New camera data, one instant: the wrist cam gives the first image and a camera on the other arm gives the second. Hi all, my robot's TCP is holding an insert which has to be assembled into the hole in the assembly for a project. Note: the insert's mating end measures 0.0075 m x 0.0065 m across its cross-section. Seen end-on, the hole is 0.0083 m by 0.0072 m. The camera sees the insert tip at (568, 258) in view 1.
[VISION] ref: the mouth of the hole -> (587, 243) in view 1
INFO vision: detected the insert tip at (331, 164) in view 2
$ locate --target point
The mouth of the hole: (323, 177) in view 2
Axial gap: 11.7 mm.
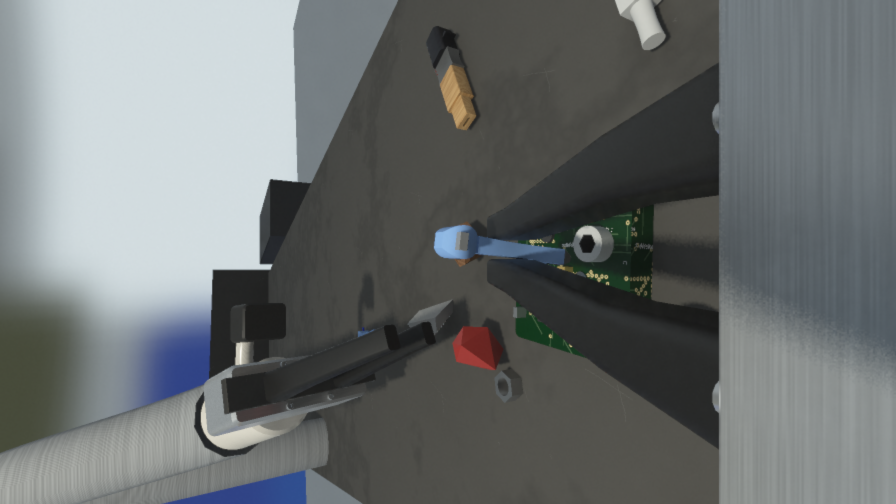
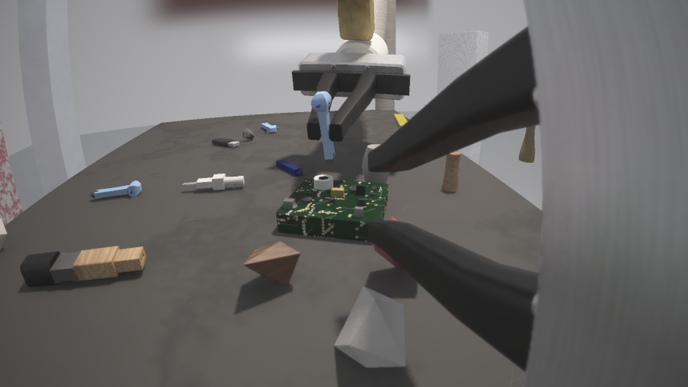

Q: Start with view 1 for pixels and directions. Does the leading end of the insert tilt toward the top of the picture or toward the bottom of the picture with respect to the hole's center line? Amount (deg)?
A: 6° down

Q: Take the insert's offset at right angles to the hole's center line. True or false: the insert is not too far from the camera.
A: True

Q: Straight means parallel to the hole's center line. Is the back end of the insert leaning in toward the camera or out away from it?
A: away

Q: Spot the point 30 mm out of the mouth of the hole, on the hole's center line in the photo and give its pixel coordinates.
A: (533, 241)

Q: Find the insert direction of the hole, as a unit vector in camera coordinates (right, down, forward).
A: [0.86, 0.03, 0.51]

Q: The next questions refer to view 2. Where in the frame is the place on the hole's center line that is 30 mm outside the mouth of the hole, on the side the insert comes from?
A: (322, 141)

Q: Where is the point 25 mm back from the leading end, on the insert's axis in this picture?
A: (326, 134)

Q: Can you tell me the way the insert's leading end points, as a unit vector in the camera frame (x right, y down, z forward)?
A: [0.13, 0.87, 0.47]

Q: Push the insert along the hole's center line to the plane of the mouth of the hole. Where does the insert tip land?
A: (331, 177)

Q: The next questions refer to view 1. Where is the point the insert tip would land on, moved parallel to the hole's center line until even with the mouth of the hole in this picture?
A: (588, 258)

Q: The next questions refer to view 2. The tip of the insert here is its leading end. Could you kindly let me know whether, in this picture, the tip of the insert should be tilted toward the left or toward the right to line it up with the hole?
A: The tip should be tilted toward the left.

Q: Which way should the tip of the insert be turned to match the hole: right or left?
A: Left
